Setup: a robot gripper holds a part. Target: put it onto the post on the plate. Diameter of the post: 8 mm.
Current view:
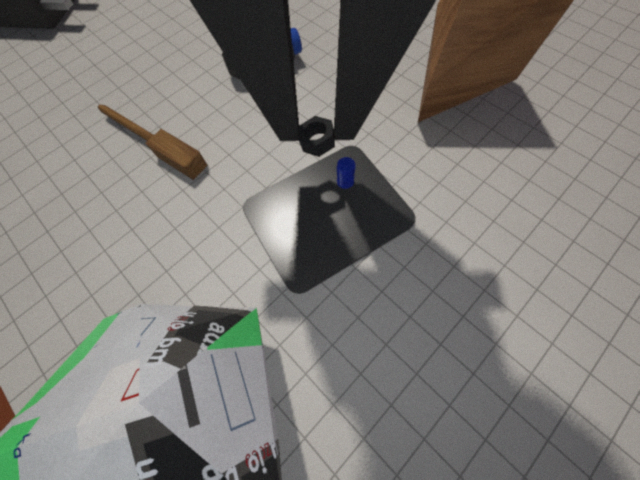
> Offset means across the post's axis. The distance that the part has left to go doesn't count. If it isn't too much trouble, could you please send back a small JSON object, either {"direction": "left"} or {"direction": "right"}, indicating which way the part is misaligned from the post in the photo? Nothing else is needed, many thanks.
{"direction": "left"}

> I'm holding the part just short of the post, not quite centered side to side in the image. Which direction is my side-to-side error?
Leftward.

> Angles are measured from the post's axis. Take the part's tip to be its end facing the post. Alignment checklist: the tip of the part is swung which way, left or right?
right

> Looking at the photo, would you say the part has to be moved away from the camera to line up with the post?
No
